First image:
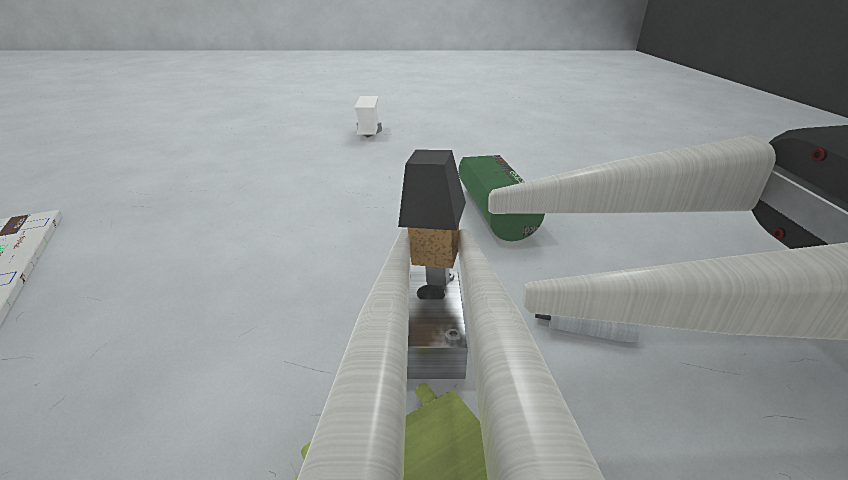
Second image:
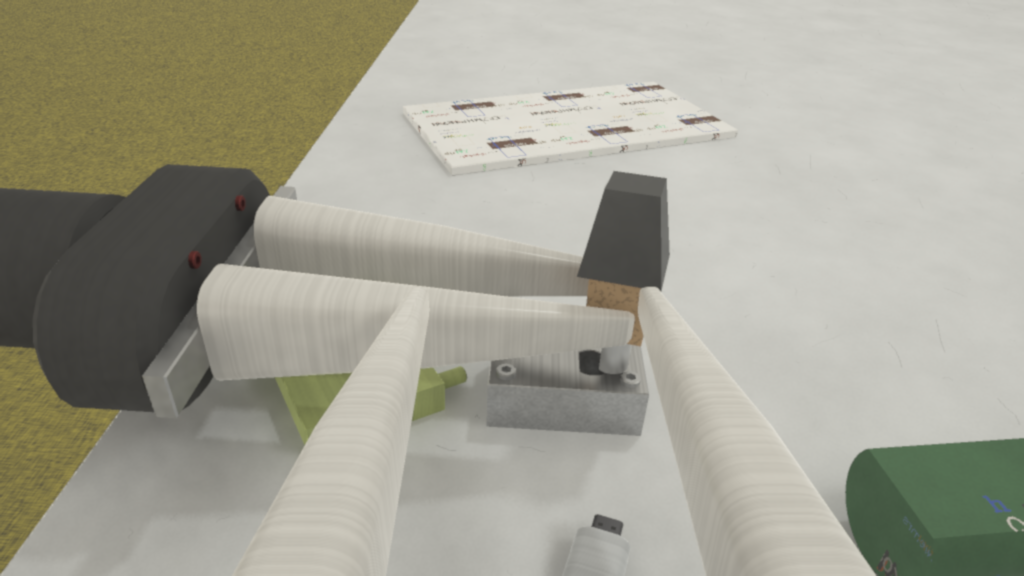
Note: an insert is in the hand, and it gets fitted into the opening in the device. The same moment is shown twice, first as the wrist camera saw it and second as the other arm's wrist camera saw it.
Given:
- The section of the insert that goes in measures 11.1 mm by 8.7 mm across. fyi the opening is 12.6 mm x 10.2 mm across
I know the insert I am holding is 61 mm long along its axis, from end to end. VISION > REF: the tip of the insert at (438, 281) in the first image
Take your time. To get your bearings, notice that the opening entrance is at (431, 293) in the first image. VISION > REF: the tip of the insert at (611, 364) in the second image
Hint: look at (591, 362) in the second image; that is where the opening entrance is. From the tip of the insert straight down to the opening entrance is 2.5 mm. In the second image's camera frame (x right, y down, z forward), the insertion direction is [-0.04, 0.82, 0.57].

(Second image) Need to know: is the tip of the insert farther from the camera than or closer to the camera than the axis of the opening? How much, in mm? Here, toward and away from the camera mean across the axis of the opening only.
Closer, 2.4 mm

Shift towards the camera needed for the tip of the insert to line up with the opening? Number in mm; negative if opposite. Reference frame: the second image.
-2.4
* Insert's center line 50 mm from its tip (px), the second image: (631, 220)

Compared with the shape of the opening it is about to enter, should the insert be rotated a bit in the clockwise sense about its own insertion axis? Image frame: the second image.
No

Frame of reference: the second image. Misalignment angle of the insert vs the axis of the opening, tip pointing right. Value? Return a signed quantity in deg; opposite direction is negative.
+1
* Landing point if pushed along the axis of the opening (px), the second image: (610, 370)
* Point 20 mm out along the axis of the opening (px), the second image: (598, 312)
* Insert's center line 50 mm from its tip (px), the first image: (431, 183)

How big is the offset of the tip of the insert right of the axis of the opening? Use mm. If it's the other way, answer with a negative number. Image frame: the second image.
+6.2

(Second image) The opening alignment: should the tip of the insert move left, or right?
Left
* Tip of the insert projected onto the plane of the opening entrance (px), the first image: (437, 285)
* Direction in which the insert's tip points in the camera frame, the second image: [-0.04, 0.86, 0.50]

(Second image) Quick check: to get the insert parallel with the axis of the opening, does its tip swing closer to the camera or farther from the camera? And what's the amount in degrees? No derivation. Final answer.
Farther, 4°

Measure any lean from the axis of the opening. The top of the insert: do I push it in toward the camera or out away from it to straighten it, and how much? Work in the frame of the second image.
In toward the camera, 4 degrees
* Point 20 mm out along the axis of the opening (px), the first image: (431, 257)
